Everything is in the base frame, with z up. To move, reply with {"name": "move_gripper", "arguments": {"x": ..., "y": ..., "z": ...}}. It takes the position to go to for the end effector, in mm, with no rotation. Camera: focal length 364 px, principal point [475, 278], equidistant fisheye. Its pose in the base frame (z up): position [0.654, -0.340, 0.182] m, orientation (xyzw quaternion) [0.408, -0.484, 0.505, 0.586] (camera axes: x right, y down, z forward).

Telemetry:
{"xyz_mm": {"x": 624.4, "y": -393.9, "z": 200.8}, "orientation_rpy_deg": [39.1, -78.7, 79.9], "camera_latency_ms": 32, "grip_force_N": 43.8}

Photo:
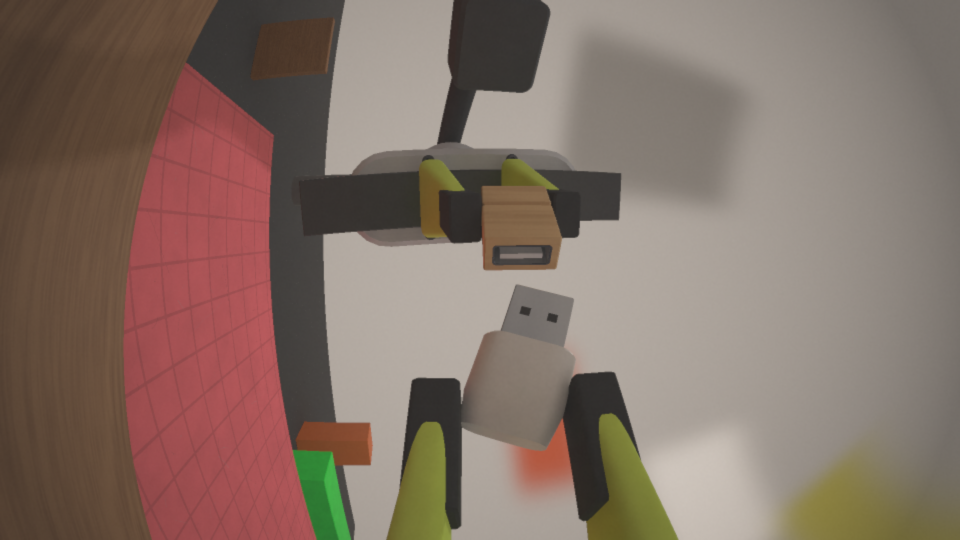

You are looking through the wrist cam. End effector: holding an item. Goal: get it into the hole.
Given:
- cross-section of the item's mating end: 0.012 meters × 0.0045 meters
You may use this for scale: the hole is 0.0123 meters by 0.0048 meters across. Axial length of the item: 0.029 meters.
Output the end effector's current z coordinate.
200.8
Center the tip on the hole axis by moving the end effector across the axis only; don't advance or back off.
{"name": "move_gripper", "arguments": {"x": 625.0, "y": -394.1, "z": 197.5}}
